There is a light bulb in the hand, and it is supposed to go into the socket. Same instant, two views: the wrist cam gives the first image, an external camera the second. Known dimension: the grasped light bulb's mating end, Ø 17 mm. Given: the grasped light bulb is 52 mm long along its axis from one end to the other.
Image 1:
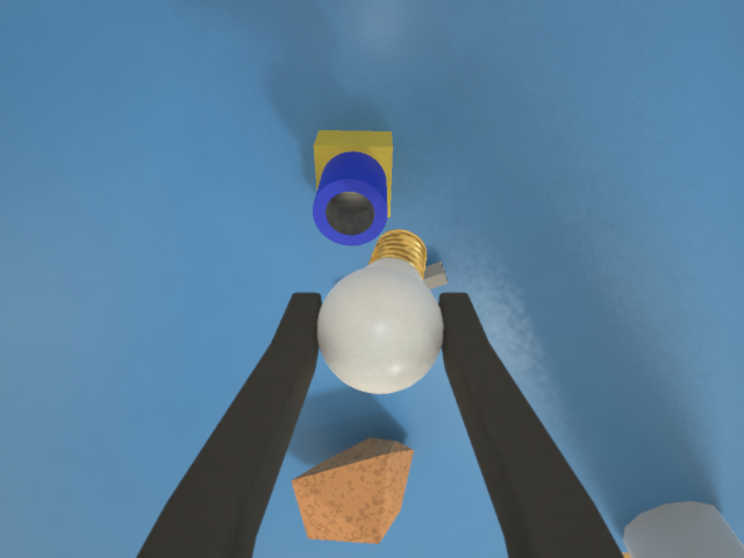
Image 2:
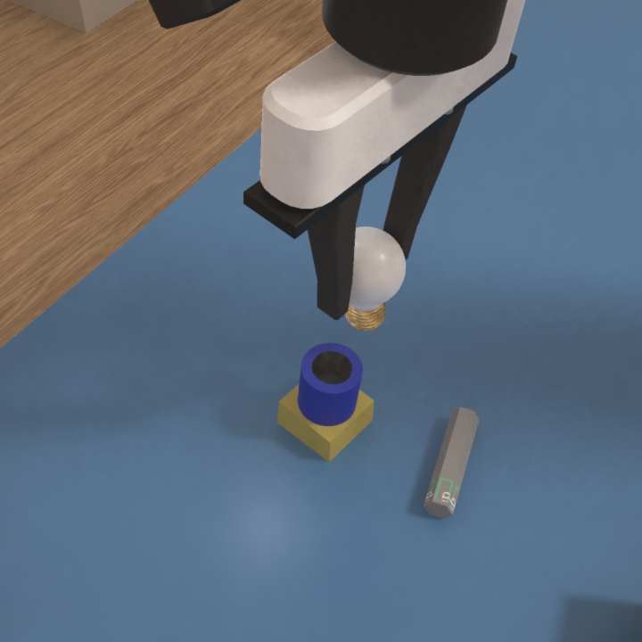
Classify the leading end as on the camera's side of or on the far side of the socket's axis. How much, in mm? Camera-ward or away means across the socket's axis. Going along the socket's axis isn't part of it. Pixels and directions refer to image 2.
14 mm to the far side

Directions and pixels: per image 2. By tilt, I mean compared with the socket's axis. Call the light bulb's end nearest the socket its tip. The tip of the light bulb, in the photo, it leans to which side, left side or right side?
right

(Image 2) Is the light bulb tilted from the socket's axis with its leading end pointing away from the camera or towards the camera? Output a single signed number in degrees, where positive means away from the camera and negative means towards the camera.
9

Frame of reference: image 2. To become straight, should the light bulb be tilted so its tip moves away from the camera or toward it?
It should be tilted so its tip moves toward the camera.

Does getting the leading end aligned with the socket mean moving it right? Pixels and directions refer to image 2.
no

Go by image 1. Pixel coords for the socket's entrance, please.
(350, 214)

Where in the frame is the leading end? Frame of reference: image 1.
(401, 250)

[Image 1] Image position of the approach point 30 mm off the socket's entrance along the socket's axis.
(344, 261)

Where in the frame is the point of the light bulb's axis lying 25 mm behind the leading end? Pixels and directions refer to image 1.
(387, 300)

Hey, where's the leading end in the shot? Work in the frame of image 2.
(365, 314)

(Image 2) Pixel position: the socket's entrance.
(332, 367)

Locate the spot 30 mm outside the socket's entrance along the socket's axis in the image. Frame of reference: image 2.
(338, 325)

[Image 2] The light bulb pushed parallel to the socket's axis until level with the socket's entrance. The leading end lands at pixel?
(359, 345)

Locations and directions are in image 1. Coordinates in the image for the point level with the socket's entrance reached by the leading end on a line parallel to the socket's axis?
(398, 217)

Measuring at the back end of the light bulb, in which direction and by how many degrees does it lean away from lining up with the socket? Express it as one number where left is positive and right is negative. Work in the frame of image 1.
+11°
